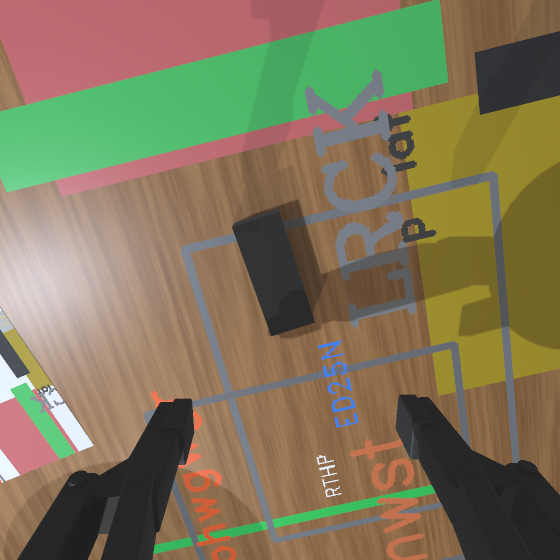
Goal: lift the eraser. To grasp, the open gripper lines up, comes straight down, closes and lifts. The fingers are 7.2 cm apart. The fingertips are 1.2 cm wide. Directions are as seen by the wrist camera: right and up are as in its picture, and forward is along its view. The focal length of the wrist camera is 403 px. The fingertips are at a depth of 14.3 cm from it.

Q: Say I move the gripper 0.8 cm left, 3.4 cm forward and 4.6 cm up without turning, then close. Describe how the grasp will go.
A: It's held firmly, and lifts cleanly.

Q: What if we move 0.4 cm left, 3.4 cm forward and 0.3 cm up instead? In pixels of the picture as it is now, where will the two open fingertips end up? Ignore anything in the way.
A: [202, 381] and [366, 379]

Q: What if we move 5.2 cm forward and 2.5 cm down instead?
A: [216, 432] and [365, 429]

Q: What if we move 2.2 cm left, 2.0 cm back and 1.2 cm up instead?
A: [105, 398] and [342, 394]

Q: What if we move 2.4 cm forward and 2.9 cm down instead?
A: [205, 467] and [380, 463]
